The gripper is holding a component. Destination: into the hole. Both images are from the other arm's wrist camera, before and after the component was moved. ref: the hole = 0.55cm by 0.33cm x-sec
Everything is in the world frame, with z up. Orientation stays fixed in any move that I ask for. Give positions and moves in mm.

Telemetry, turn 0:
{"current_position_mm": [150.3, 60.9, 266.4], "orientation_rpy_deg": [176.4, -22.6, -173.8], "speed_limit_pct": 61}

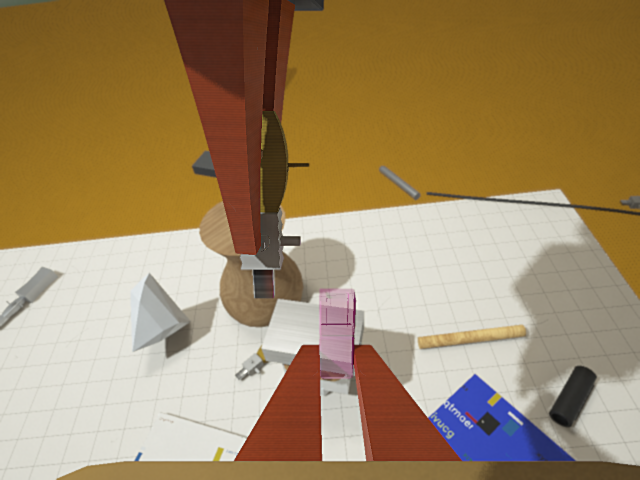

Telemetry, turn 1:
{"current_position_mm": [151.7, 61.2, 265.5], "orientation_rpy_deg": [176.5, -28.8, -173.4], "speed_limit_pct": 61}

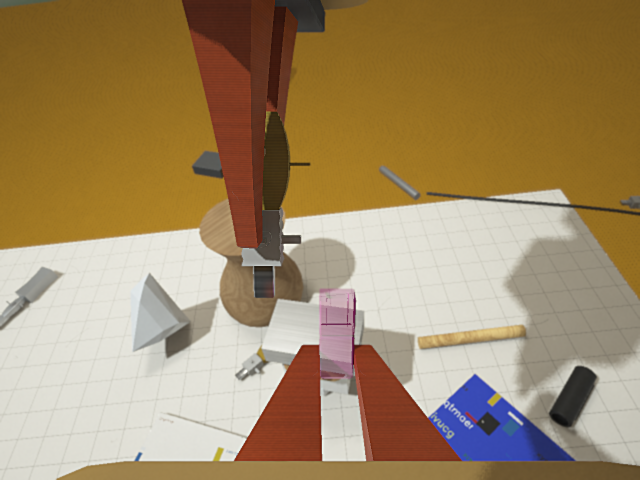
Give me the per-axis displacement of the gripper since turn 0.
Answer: [1.4, 0.3, -0.9]
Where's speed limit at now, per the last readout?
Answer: 61%
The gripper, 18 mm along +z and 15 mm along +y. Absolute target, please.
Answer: [151.7, 76.2, 283.5]
